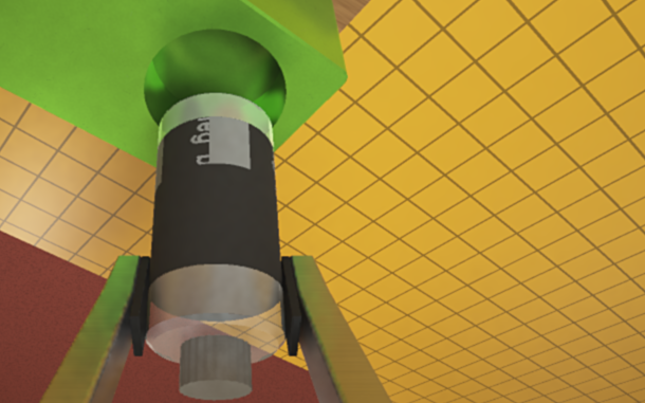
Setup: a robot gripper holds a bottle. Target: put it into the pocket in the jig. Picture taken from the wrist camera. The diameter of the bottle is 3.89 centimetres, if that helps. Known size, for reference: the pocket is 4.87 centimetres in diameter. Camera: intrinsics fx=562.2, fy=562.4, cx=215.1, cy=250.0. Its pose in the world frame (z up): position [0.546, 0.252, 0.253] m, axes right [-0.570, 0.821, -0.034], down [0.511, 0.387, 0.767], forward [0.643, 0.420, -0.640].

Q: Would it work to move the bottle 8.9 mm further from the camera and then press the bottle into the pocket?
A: No. That move goes the wrong way. Tilt the bottle's back end 2 degrees to the left and 10 degrees nearer to the camera, pivoting on its leading end. Shift the bottle 8.9 mm nearer to the camera. Then guide it straight in.
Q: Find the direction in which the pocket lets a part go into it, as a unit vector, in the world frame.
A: [0.00, 0.00, -1.00]
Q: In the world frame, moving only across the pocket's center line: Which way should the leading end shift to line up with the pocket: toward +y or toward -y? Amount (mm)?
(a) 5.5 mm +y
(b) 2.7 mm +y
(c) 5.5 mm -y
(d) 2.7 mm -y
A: c
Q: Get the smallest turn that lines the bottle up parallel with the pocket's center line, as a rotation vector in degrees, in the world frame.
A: [7, -7, 0]
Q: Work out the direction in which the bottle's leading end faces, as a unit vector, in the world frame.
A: [-0.13, -0.13, -0.98]
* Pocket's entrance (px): (214, 96)
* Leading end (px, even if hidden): (215, 130)
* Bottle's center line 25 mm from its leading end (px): (215, 189)
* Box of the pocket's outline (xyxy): [144, 29, 286, 151]
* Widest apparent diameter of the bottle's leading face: 101 px
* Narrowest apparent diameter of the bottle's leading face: 68 px
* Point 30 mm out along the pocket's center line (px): (211, 153)
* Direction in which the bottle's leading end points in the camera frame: [0.00, -0.87, 0.49]
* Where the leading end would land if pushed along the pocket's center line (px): (216, 117)
